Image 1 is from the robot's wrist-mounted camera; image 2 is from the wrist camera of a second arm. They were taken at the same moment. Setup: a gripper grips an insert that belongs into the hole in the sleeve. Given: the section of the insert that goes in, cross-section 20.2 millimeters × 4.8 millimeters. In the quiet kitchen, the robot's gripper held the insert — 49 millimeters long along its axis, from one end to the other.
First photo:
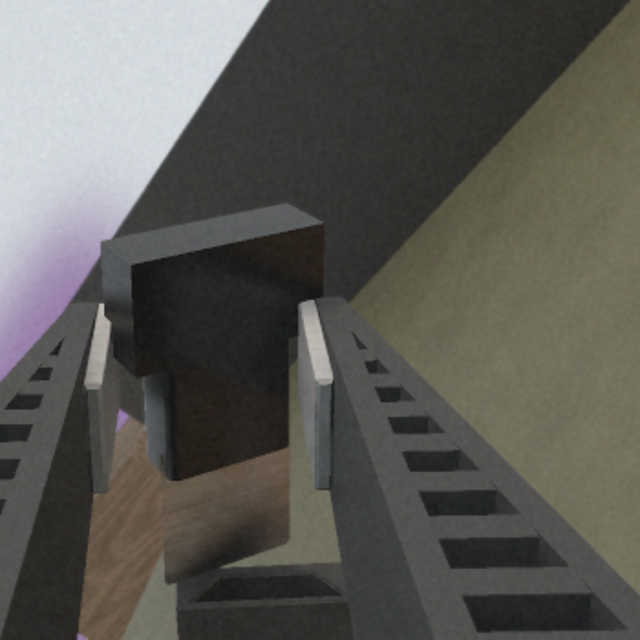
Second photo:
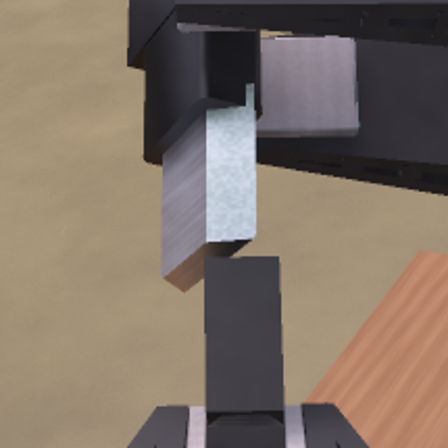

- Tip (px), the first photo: (221, 555)
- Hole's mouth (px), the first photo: (266, 585)
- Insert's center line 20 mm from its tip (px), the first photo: (218, 432)
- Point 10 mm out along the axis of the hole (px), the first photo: (263, 523)
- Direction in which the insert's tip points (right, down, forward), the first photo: [0.03, 0.95, 0.31]
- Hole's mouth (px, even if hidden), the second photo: (242, 292)
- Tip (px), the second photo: (200, 264)
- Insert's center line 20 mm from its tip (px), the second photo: (200, 118)
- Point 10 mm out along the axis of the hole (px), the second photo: (240, 218)
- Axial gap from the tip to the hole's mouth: 1.6 mm
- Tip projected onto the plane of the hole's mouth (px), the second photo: (200, 276)
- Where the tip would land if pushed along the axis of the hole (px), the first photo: (221, 565)
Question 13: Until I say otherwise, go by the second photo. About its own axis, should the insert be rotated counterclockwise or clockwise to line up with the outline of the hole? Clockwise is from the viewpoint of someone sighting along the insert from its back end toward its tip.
Clockwise
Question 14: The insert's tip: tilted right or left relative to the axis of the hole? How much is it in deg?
0.6° left
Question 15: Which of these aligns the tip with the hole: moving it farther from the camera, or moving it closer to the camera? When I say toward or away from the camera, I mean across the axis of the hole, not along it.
Farther
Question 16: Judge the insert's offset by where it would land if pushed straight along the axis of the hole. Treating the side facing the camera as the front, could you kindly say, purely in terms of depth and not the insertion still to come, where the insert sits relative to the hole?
In front of it
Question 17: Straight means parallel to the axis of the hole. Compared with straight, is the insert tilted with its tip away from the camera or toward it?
It's tilted with its tip toward the camera.
